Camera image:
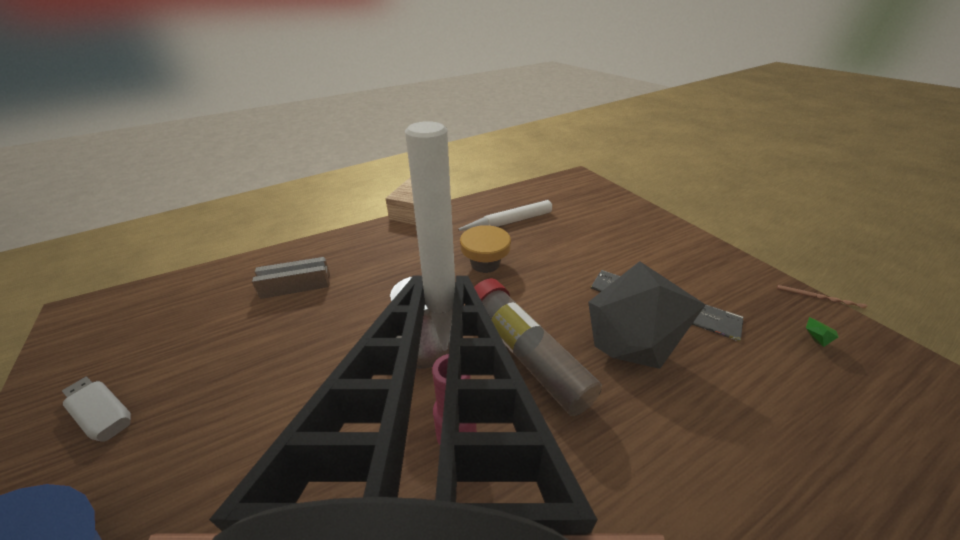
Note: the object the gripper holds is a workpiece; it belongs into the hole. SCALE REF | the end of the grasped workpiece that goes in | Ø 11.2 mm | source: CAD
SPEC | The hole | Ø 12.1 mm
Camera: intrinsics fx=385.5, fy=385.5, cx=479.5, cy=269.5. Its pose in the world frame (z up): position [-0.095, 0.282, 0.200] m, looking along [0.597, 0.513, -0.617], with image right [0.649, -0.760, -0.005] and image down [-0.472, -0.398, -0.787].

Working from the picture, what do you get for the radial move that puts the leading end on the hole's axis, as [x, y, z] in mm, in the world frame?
[-3.9, -7.6, 0.0]
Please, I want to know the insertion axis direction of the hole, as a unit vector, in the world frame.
[0.00, 0.00, -1.00]
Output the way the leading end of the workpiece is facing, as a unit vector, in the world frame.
[-0.01, 0.00, -1.00]
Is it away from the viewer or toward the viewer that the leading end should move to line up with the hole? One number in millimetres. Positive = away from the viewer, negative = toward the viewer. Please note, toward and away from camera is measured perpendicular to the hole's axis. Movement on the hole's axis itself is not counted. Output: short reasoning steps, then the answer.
Leading end at [444, 348], hole at [451, 368]
Gap along the axis ≈ 4.0 mm
Pushed straight in, it lands at [445, 354]
Its miss has a component of 14.2 px away from the viewer
Scale that way ≈ 1.72 px/mm
Offset = 14.2 / 1.72 = 8.3 mm
Answer: -8.3
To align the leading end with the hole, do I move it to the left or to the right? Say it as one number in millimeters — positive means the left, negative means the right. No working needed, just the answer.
-2.2
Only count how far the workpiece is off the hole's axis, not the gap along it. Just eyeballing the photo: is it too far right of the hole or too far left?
It's too far left.
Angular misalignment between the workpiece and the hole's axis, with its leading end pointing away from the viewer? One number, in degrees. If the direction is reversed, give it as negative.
0
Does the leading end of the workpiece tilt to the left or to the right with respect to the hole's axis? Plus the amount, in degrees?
0°
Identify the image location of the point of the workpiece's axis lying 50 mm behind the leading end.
[437, 263]
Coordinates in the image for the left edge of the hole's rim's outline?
[438, 369]
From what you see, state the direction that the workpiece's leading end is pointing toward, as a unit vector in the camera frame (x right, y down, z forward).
[0.00, 0.79, 0.61]
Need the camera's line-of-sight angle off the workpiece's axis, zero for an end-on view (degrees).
41°
